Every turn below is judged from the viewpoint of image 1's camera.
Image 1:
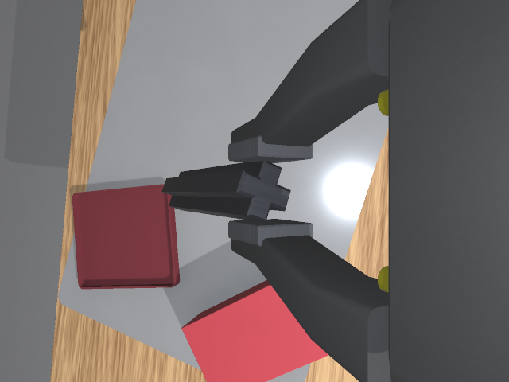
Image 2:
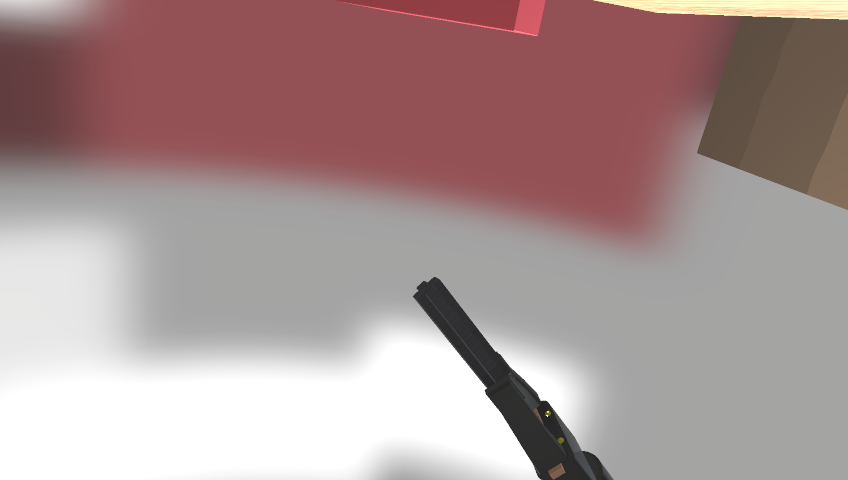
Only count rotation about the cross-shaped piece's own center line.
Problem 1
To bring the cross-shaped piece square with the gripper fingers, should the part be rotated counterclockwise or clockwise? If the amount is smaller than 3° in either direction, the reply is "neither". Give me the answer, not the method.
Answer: counterclockwise
